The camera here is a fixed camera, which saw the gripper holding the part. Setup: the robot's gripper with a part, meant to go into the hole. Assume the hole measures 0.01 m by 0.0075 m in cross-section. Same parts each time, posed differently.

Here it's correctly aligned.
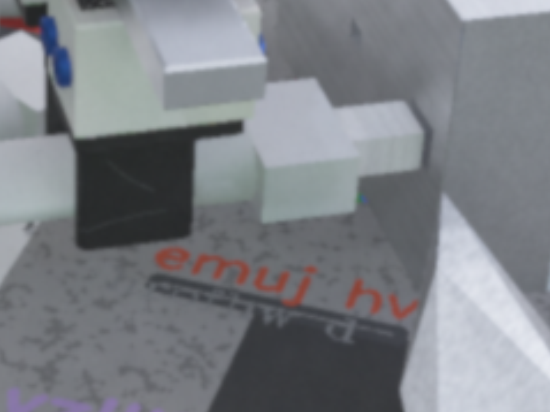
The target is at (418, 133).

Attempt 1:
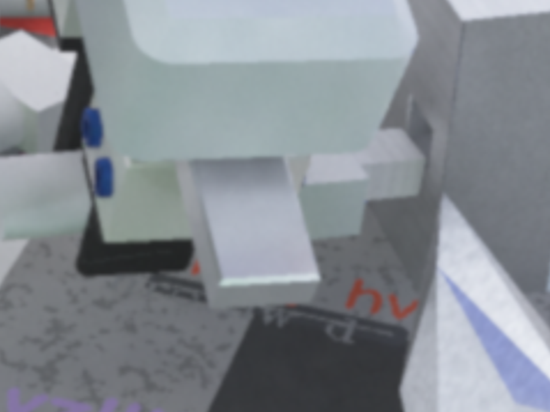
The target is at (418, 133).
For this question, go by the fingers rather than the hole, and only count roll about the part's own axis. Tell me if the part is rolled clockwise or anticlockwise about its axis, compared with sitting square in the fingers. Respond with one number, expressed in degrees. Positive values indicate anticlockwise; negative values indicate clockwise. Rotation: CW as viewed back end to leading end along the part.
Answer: 21.6
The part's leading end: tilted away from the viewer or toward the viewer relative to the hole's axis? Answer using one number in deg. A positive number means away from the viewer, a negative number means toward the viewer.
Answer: 6.1
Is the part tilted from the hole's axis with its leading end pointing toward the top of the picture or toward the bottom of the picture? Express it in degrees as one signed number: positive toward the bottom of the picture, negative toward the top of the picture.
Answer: 1.6
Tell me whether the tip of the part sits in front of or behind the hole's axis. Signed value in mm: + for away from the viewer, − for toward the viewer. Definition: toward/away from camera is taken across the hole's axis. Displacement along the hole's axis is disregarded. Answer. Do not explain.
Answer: 3.2

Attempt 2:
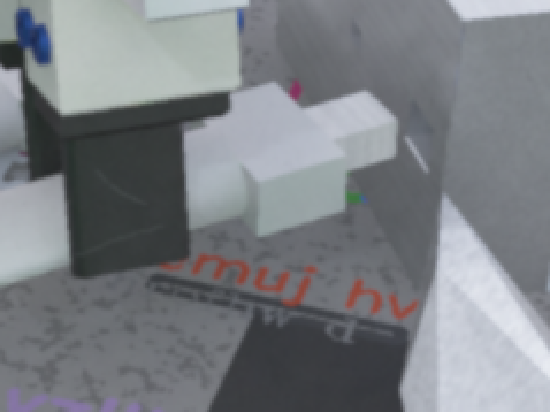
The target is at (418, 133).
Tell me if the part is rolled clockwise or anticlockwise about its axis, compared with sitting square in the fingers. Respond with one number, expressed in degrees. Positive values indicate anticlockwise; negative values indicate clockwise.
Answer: -14.8
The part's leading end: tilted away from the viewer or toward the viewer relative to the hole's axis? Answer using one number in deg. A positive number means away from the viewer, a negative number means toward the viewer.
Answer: 7.7
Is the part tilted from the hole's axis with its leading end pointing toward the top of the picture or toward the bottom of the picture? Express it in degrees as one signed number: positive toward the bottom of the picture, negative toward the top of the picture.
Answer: -9.1
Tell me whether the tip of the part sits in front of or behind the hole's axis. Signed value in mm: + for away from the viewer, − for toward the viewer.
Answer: -0.9

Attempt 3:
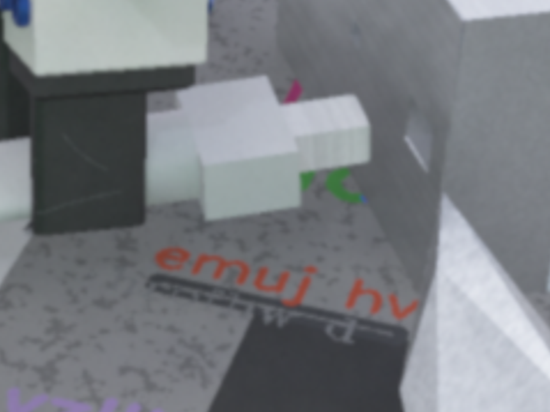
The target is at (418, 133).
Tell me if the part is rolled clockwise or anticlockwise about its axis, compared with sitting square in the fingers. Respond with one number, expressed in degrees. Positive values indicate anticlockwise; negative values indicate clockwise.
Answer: -12.1
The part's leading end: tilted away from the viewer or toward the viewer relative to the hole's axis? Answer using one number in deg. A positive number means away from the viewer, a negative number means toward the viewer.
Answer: -5.8
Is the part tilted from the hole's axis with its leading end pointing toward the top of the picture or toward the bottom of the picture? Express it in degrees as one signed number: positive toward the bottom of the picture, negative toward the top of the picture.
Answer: -1.8
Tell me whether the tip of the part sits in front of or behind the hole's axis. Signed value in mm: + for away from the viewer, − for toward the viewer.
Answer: 3.7

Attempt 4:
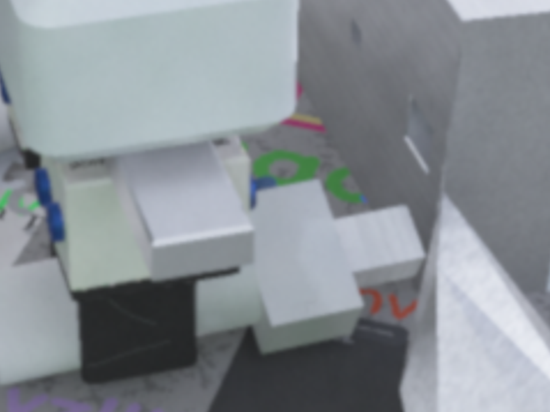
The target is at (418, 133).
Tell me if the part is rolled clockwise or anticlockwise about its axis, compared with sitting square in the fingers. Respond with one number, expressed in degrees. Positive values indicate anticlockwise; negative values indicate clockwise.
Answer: -26.7
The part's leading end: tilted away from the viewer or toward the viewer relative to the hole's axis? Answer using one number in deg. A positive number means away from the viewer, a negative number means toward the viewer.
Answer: 0.3
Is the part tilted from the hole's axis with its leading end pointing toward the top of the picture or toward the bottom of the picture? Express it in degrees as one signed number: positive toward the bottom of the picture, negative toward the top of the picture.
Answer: -4.1
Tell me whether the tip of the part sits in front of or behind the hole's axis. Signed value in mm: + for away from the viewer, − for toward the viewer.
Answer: 1.6

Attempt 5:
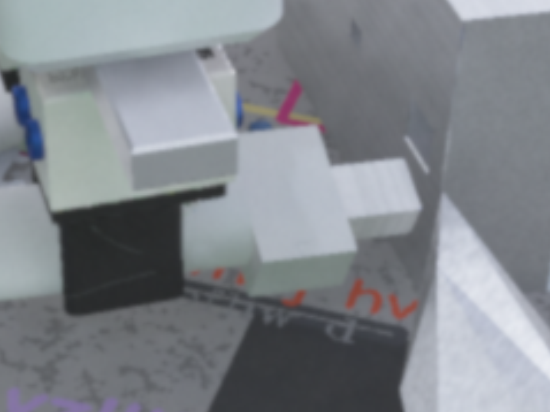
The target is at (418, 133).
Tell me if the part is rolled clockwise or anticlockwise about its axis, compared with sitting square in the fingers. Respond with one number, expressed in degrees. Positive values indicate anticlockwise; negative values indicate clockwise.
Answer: -22.7
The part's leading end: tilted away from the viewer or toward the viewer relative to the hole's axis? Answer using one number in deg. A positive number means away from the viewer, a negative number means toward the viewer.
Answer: 2.4
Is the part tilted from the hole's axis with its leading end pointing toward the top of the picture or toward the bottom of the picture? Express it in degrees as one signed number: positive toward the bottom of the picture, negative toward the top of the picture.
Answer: 0.4
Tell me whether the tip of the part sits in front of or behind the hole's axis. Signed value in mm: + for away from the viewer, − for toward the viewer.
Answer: -5.6

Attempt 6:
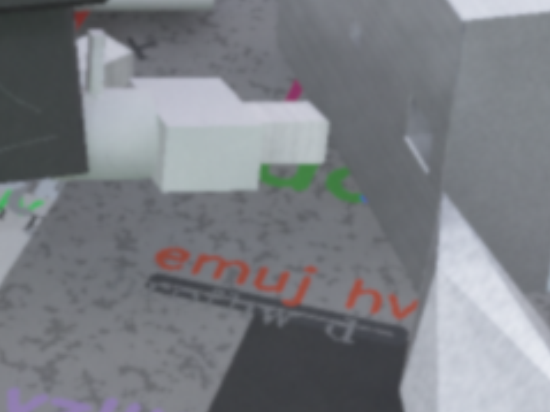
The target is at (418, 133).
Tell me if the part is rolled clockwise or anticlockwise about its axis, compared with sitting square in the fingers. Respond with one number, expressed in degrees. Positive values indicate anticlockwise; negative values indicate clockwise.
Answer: -13.0
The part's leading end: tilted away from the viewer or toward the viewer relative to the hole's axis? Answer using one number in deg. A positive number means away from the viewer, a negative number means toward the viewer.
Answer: 3.4
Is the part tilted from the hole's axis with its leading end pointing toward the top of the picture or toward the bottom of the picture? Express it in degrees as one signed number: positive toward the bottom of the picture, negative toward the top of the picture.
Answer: 5.7
